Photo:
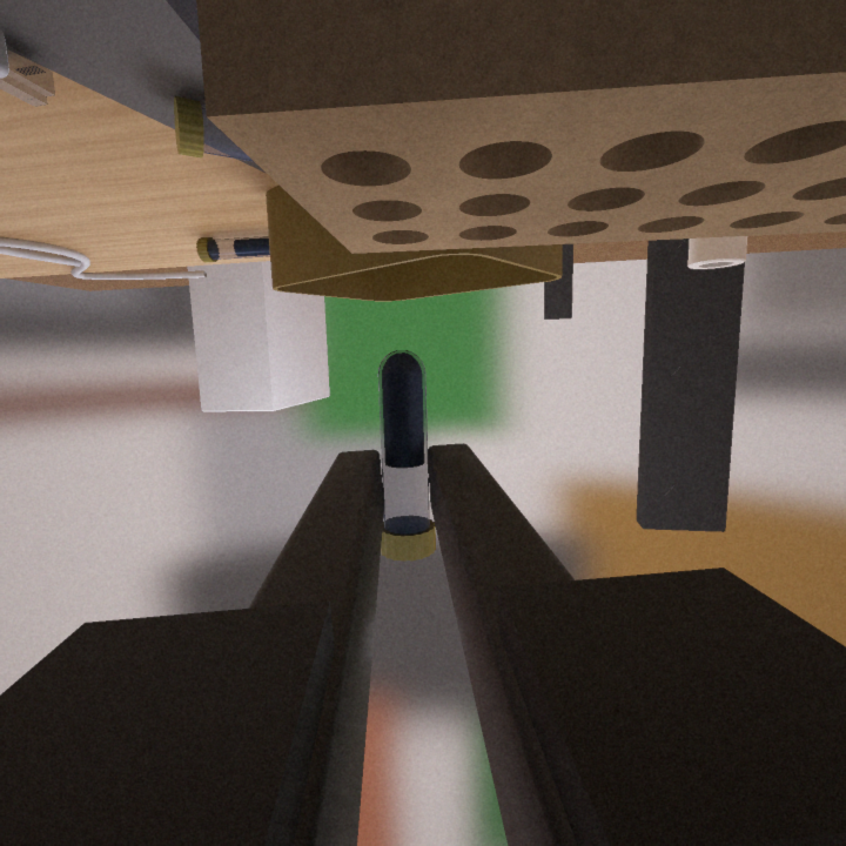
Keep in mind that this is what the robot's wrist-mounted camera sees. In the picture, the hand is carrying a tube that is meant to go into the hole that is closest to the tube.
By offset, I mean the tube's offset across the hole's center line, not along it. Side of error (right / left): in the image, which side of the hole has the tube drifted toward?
Left
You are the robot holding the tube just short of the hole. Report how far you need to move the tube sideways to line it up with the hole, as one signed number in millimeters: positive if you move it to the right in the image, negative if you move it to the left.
+0.9 mm
